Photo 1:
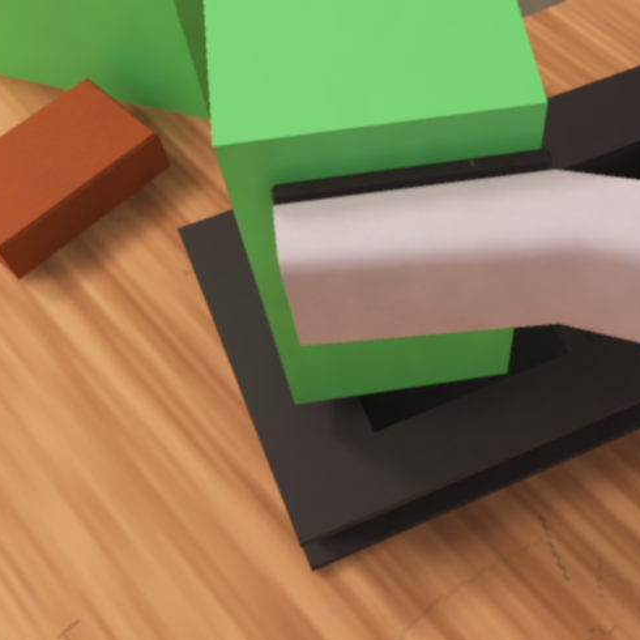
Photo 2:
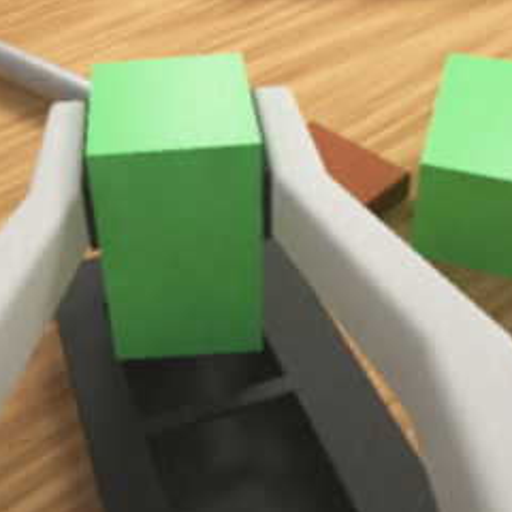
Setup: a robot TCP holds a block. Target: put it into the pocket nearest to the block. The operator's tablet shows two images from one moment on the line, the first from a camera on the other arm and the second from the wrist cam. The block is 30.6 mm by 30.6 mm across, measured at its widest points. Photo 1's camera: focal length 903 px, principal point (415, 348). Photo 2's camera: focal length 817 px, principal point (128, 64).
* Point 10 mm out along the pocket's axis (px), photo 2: (187, 306)
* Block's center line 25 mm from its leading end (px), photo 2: (178, 215)
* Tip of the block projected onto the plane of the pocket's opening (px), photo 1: (388, 316)
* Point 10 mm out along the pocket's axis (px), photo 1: (428, 273)
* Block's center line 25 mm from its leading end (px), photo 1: (377, 194)
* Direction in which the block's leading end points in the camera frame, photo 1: [0.02, 0.48, 0.88]
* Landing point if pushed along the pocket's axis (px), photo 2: (186, 314)
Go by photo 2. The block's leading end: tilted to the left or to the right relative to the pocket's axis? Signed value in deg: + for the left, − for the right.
0.0
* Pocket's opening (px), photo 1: (429, 308)
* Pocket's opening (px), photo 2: (189, 337)
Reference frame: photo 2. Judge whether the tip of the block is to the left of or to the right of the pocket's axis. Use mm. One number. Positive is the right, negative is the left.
-0.4
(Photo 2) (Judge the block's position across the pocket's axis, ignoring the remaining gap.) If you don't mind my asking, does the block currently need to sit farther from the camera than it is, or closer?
closer
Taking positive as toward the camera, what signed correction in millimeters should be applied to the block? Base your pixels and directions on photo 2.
+6.5 mm
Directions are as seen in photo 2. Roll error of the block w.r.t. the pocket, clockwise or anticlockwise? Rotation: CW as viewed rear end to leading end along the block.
Clockwise
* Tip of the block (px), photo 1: (387, 298)
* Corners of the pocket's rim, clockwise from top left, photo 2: (102, 303), (231, 269), (287, 375), (139, 419)
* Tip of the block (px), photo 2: (184, 298)
